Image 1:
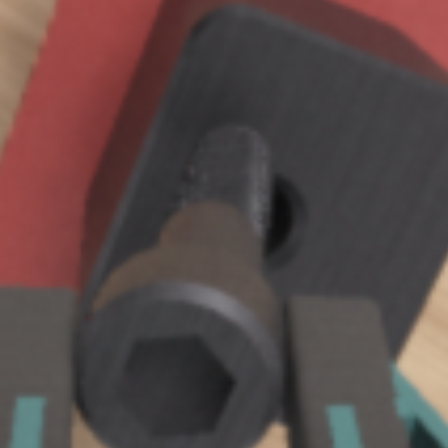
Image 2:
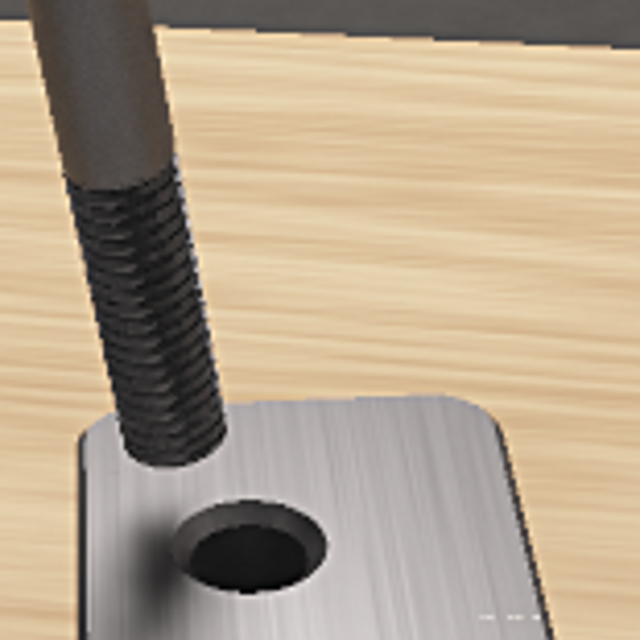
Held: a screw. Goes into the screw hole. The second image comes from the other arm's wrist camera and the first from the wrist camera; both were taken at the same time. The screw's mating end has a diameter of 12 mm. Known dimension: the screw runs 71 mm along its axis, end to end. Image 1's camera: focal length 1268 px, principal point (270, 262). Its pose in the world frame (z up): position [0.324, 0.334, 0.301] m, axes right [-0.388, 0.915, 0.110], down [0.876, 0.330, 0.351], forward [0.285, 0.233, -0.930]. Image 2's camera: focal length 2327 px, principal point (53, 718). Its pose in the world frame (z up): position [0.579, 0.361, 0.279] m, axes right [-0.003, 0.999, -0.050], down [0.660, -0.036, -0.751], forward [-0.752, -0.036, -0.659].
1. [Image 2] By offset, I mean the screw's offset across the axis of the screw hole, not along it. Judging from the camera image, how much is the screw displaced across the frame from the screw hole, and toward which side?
8.0 mm toward the left
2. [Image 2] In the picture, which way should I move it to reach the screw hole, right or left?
right
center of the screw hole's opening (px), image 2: (249, 545)
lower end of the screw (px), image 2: (176, 437)
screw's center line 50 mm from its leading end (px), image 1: (198, 296)
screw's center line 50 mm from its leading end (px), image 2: (93, 27)
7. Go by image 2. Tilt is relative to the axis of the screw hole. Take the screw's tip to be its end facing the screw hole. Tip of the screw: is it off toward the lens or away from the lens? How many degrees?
Away from the lens, 3°
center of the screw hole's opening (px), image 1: (251, 223)
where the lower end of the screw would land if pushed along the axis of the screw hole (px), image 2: (177, 498)
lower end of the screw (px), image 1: (232, 165)
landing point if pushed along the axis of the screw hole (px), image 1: (227, 149)
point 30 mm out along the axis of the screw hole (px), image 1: (274, 300)
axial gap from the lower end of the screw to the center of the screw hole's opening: 8.3 mm
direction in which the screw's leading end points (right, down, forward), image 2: [0.20, 0.71, 0.68]
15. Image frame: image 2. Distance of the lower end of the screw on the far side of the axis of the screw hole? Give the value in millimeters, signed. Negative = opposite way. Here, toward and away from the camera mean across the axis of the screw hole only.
9.0
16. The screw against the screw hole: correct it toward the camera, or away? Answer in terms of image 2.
toward the camera
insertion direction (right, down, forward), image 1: [-0.11, -0.35, 0.93]
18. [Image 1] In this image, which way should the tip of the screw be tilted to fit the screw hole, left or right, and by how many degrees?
Left, 8 degrees
